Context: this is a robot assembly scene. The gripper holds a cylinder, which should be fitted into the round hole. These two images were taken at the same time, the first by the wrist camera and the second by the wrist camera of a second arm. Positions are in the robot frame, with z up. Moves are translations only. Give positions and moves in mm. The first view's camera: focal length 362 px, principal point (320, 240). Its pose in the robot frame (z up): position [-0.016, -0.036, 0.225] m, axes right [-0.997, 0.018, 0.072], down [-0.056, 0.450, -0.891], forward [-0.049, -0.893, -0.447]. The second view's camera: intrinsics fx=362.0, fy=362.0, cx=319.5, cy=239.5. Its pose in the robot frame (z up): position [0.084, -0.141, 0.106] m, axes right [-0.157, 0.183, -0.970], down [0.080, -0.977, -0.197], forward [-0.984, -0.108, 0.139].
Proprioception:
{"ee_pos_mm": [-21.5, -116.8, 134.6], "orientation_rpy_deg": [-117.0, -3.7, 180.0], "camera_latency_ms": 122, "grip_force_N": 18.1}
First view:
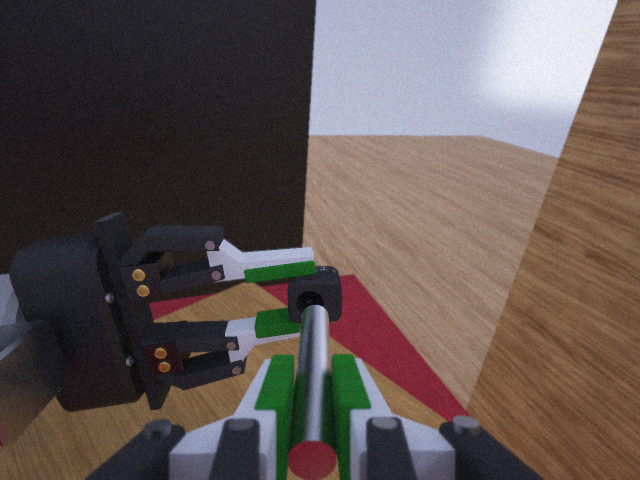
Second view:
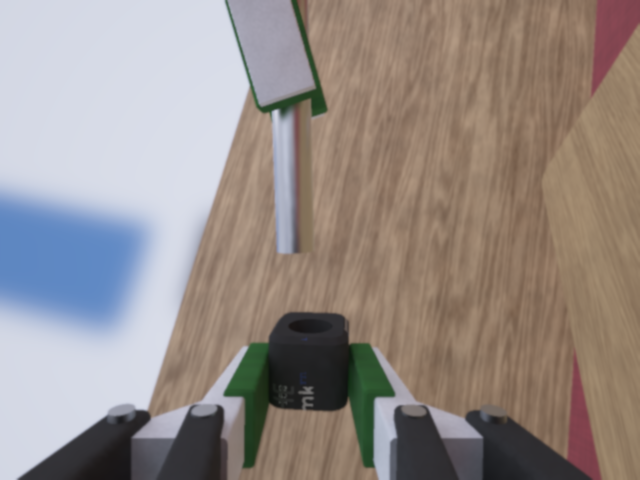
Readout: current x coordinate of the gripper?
-21.5
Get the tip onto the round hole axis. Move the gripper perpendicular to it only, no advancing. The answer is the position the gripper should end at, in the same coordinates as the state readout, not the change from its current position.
[-19.4, -116.0, 129.7]
